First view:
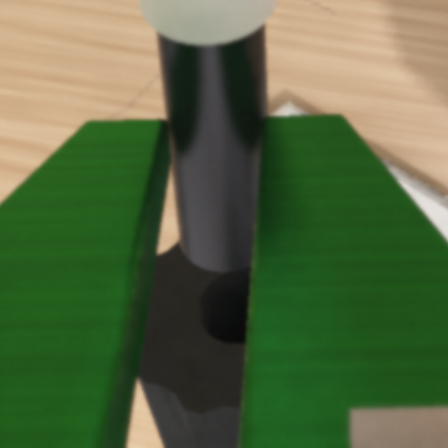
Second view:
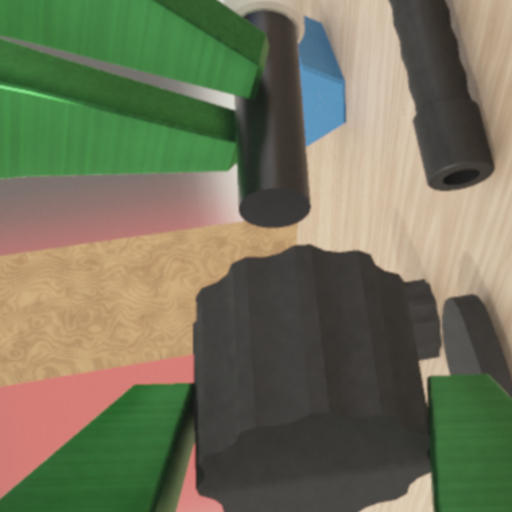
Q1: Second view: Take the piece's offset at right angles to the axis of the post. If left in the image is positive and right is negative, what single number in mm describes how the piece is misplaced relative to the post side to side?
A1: -2 mm
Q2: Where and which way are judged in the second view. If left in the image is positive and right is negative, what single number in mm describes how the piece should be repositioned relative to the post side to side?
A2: +2 mm
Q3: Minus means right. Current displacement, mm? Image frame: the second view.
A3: -2 mm
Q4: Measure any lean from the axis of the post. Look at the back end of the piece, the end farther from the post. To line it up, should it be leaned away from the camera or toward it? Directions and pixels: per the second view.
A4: Away
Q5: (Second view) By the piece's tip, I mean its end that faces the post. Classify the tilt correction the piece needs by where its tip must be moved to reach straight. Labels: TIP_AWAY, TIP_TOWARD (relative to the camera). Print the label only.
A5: TIP_TOWARD
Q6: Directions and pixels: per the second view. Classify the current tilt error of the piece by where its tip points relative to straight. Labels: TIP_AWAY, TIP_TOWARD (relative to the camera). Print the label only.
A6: TIP_AWAY
